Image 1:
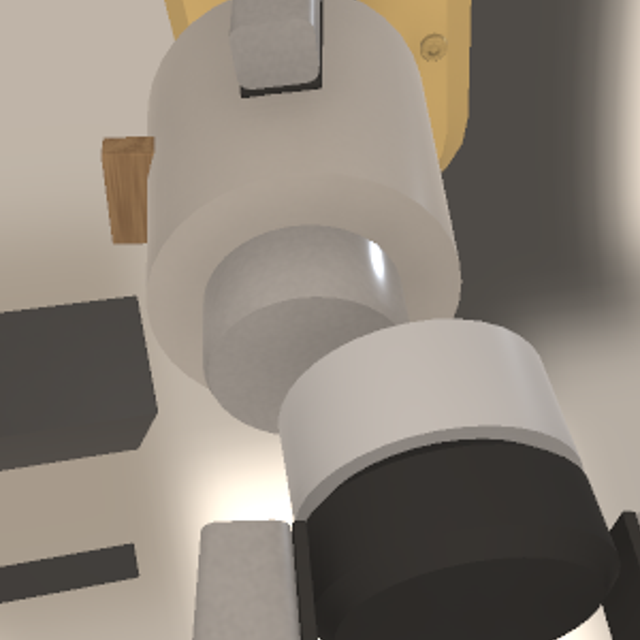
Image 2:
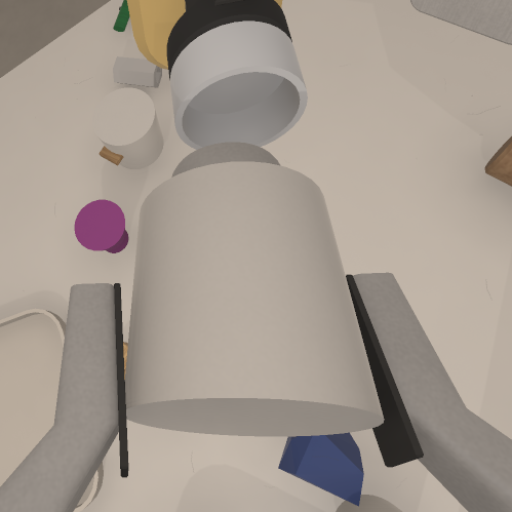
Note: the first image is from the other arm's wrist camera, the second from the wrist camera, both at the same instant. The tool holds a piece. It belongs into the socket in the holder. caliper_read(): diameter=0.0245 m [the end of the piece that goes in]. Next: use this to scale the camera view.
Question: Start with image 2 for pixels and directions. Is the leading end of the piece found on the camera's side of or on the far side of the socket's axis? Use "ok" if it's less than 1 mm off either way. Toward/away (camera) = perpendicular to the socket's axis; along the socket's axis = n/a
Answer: far side

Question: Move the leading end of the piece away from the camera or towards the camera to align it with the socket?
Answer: towards

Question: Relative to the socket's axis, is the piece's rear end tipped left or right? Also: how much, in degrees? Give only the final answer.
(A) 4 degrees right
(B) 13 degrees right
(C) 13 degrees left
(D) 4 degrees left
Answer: D

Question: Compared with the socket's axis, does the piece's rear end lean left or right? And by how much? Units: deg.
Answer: left, 4 degrees

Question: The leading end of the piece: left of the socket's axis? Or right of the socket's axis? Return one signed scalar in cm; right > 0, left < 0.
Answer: -0.54

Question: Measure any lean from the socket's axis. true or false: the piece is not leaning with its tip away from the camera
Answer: false

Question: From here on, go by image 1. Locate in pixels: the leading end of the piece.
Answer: [308, 372]

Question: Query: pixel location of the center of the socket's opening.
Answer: [409, 408]

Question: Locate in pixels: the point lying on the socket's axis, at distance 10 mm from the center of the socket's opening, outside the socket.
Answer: [390, 337]

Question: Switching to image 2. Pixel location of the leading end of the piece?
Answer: [224, 176]

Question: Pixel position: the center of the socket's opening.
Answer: [239, 115]

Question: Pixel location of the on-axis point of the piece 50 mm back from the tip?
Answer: [243, 407]

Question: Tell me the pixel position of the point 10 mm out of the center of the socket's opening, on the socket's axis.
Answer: [246, 153]

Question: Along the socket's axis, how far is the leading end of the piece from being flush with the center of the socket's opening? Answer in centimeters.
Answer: 0.93 cm

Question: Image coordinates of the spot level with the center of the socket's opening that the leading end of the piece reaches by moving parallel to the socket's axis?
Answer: [219, 143]

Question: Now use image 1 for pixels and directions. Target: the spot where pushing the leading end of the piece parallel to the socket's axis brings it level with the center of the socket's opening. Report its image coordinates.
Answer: [322, 438]

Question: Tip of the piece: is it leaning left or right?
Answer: Left.
